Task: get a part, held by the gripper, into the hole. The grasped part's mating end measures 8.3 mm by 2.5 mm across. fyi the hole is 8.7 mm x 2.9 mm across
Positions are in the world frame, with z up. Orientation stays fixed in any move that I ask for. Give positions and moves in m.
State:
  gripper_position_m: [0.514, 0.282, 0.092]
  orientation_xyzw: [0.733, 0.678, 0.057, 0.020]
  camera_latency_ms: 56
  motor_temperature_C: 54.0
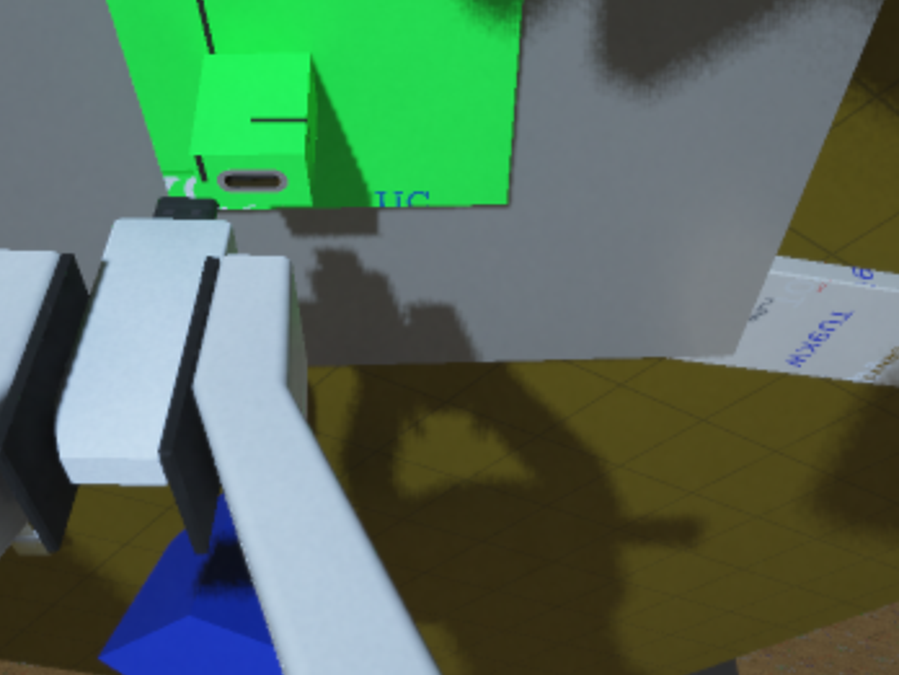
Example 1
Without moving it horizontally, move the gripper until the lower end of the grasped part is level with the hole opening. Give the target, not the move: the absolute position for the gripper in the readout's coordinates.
[0.514, 0.282, 0.077]
